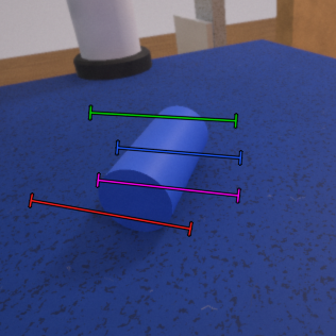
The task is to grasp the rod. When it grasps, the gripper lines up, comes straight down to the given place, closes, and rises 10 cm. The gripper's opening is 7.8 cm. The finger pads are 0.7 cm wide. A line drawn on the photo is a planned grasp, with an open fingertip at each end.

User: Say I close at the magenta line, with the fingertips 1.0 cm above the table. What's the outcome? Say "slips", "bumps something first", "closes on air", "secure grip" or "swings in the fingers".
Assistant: secure grip
